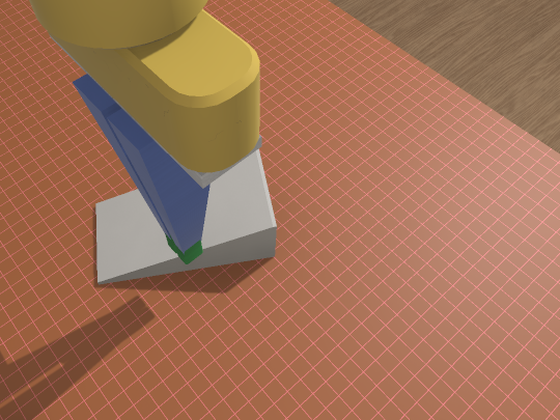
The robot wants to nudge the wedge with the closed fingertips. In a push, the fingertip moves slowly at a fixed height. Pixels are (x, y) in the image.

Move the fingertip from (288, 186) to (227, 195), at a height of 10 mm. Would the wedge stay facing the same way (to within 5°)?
No.
